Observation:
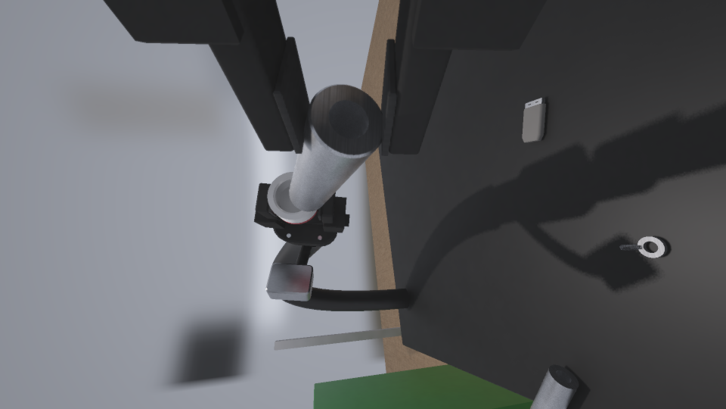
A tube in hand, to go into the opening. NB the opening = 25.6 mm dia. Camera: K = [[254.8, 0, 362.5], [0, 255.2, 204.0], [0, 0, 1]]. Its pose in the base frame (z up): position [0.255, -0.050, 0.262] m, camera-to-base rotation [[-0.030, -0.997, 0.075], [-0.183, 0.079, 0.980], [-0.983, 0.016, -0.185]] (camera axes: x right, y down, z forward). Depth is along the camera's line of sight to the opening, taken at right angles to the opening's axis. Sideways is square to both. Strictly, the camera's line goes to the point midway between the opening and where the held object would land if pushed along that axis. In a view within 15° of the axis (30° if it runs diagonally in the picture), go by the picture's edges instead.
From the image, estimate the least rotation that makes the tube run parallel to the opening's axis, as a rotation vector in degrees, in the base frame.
[-12, -2, 1]
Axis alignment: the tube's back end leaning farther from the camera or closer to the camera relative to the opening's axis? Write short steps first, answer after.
Leading end at [308, 193]
50 mm back along its center line: [321, 169]
If it were straight, that would be at [299, 167]
The difference has a component of 9.9 px closer to the camera
At about 1.96 px/mm, that's 9.9 / 1.96 = 5.1 mm
Its back end leans asin(5.1 / 50) = 6° that way, so its leading end points farther from the camera
Final answer: closer
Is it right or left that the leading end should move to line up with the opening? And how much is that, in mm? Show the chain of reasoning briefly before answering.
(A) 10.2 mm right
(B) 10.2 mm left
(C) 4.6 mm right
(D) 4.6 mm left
Leading end at [308, 193], opening at [293, 195]
Gap along the axis ≈ 15.2 mm
Pushed straight in, it lands at [310, 198]
Its miss has a component of 14.2 px right
Scale that way ≈ 1.39 px/mm
Offset = 14.2 / 1.39 = 10.2 mm
Final answer: B
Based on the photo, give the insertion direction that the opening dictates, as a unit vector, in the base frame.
[-0.13, 0.99, -0.06]
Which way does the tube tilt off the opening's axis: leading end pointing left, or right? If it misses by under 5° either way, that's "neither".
left
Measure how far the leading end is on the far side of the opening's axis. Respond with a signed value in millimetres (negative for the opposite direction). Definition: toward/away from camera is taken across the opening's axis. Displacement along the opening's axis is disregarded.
-7.3
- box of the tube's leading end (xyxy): [289, 175, 326, 211]
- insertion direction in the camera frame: [-0.12, 0.21, 0.97]
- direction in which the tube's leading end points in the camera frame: [-0.33, 0.19, 0.93]
